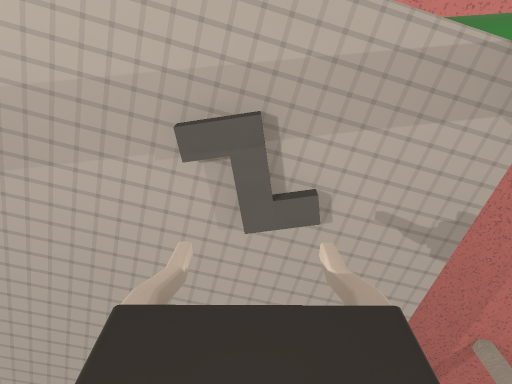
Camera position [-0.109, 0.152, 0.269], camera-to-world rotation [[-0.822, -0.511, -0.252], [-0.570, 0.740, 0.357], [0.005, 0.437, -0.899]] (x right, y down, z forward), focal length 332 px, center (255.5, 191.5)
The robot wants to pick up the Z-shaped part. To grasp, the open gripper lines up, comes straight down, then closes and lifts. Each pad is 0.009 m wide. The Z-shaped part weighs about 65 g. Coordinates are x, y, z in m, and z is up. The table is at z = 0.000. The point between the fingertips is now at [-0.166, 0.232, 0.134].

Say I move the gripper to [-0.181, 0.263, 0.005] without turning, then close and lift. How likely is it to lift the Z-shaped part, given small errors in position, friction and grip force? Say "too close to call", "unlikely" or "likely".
unlikely

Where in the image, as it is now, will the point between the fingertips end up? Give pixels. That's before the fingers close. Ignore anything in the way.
[250, 195]

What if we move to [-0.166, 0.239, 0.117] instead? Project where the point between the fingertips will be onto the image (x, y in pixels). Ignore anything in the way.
[248, 240]

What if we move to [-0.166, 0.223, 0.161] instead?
[269, 273]

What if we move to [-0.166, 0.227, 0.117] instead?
[260, 225]

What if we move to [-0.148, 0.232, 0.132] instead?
[226, 231]
